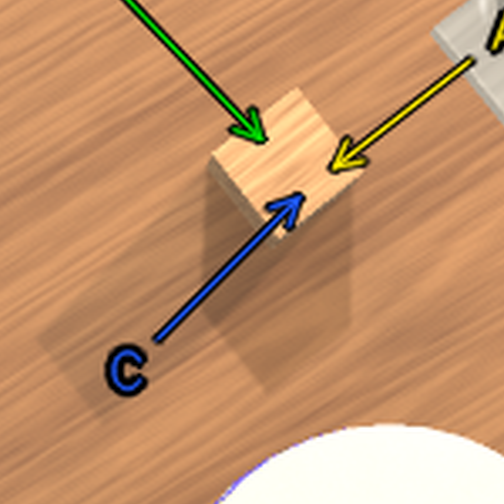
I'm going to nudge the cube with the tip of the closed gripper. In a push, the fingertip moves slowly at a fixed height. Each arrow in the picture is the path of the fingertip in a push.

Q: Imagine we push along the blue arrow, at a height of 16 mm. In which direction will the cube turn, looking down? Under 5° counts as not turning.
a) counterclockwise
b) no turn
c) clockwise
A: a
